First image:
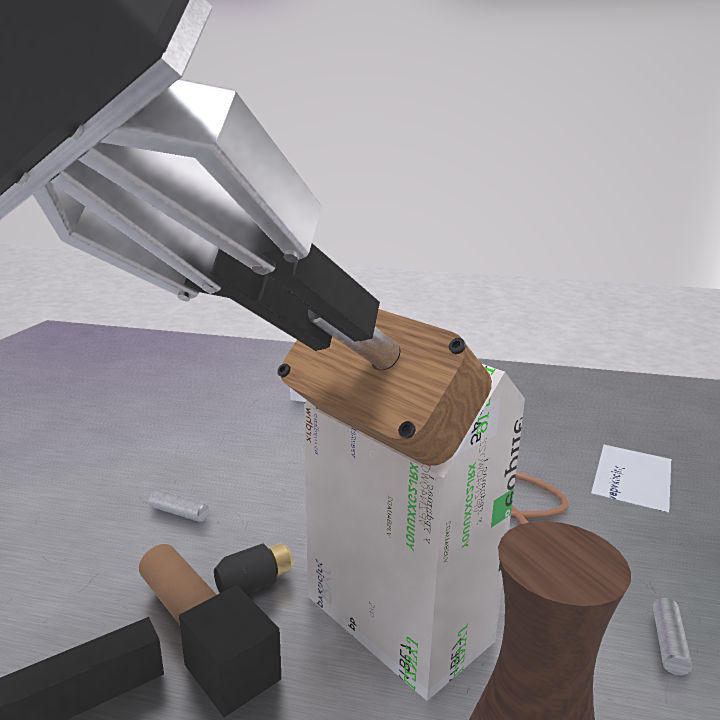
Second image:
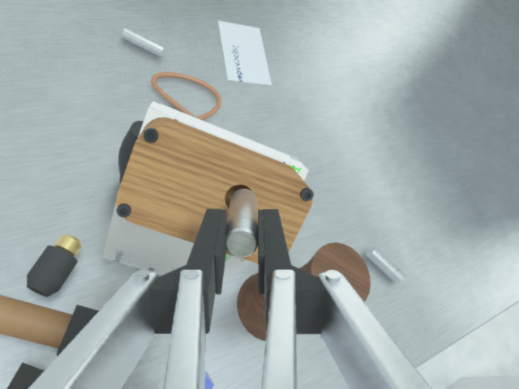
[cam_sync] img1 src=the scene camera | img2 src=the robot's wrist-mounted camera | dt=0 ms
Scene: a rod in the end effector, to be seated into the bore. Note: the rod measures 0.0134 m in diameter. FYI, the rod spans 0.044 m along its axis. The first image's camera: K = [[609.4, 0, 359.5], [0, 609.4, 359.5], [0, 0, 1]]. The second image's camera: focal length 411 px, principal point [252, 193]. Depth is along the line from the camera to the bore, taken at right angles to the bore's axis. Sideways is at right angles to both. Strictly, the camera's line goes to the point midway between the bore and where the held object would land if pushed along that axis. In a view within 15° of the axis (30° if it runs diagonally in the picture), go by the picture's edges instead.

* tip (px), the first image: [388, 356]
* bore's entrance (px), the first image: [385, 355]
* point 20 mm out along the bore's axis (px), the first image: [361, 331]
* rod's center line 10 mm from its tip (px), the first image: [373, 345]
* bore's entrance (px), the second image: [239, 198]
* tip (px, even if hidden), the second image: [243, 200]
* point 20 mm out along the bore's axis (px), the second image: [243, 213]
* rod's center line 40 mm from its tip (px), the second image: [241, 239]
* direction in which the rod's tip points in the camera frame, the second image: [0.00, -0.38, 0.93]
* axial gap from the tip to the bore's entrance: 1 mm
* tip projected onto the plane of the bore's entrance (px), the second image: [243, 199]
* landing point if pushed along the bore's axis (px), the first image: [389, 357]
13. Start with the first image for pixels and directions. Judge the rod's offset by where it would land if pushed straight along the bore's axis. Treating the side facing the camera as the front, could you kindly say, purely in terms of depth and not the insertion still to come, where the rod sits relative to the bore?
In front of it
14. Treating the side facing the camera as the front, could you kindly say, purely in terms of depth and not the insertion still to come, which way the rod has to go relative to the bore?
Toward the back
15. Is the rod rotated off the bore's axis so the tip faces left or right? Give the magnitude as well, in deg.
right, 6.9 degrees
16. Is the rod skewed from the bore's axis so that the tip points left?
no
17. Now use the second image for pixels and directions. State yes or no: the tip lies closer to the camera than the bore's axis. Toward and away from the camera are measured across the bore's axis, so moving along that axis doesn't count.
no
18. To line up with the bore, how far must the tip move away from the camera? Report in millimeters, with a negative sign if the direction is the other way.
-1
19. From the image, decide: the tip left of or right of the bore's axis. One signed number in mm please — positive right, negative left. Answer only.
2
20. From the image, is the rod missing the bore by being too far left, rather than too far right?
No
